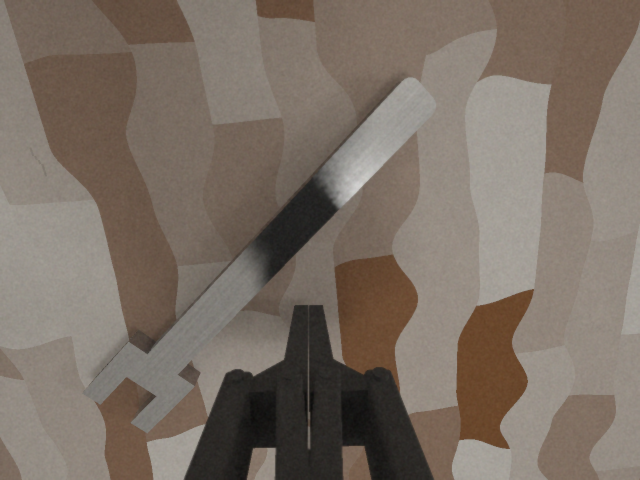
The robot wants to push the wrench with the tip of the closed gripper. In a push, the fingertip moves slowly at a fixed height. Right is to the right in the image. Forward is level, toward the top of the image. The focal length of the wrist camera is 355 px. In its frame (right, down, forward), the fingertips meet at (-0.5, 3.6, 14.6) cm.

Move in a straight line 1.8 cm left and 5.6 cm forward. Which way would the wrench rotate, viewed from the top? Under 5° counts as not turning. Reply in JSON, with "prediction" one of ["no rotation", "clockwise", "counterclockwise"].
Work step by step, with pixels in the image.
The push goes from (308, 326) to (256, 190).
In the image, it goes mostly up.
The center of mass is at (237, 283).
The push's line passes right of the center of mass.
Pushing up, right of the center of mass, turns it counterclockwise.
Answer: {"prediction": "counterclockwise"}
